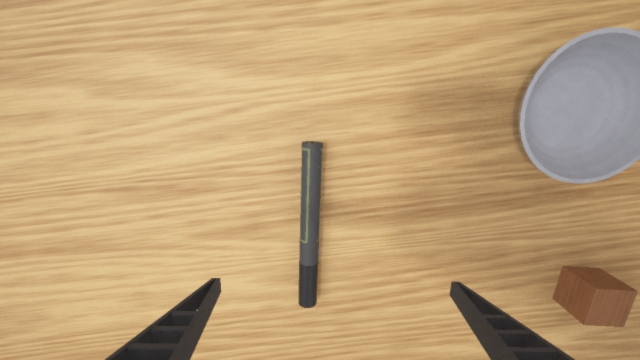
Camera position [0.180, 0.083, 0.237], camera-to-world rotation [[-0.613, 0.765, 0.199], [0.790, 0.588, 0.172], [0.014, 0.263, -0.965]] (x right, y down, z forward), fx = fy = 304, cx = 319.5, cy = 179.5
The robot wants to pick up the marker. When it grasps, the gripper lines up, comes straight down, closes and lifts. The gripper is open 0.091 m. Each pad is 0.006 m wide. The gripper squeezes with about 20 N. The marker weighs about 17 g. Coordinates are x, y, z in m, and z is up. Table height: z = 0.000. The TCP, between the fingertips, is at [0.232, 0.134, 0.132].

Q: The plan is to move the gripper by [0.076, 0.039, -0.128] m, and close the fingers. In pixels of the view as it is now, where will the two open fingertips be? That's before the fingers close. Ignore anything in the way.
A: [254, 281] and [358, 283]

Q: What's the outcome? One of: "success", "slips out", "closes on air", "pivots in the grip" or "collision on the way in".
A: success
